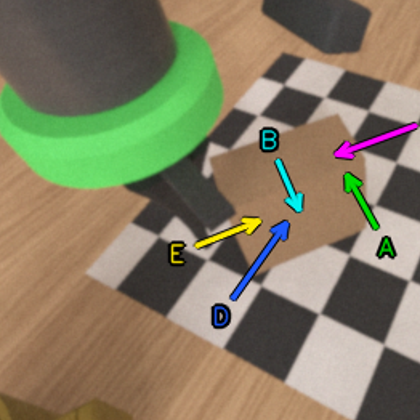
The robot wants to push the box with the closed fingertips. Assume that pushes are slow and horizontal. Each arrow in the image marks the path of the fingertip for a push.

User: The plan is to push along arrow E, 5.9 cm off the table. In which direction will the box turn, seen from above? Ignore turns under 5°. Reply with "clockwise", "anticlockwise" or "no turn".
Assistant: anticlockwise
